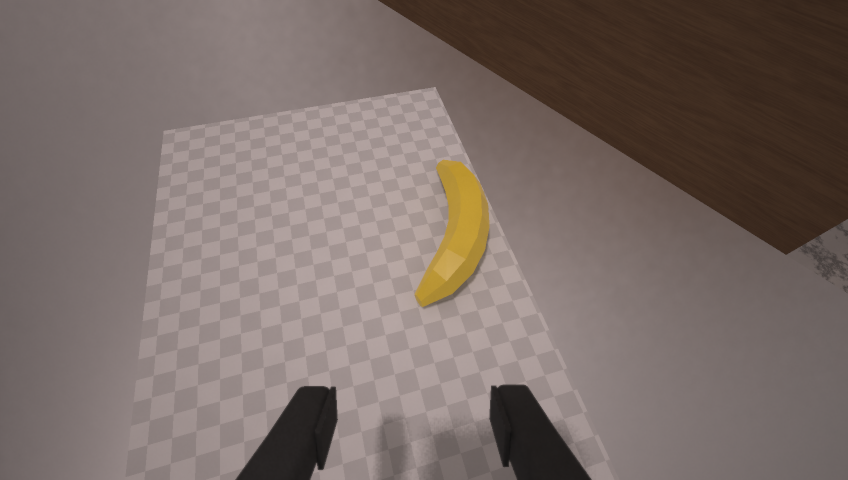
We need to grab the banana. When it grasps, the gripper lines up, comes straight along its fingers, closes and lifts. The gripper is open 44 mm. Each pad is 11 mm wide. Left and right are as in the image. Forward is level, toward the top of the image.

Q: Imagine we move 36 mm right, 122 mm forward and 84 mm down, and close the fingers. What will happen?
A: It's held firmly, and lifts cleanly.

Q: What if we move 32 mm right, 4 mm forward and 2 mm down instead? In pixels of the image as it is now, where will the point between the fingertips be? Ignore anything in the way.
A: [521, 391]

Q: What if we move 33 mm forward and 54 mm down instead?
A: [414, 341]

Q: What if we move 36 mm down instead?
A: [413, 417]
